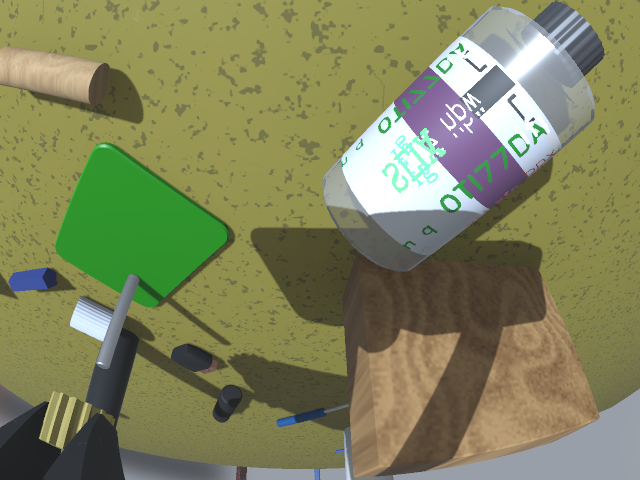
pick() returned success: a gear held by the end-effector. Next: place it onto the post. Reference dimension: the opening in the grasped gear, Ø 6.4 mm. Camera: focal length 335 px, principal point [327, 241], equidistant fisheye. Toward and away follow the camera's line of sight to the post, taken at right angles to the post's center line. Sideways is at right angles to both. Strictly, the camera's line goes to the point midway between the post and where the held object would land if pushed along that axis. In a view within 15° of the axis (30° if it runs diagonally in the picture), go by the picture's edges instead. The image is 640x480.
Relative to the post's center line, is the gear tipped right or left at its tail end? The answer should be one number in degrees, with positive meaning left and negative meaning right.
1
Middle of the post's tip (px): [102, 366]
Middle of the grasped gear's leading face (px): [83, 406]
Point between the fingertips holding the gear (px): [79, 415]
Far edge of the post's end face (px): [101, 368]
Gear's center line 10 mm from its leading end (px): [76, 431]
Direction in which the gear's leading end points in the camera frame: [0.00, -0.70, 0.71]
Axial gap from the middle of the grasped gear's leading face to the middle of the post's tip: 0.0178 m
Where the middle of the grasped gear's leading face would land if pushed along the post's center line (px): [95, 365]
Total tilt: 2 deg
